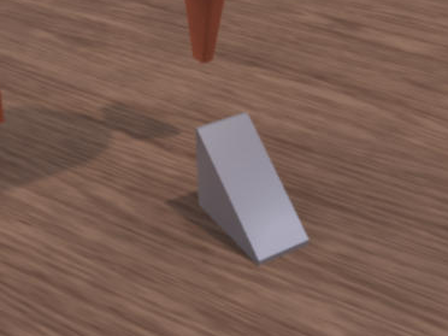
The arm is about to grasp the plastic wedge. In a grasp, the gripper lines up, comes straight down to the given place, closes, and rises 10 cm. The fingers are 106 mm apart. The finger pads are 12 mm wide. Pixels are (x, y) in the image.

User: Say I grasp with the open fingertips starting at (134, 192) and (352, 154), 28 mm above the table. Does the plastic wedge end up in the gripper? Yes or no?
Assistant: No
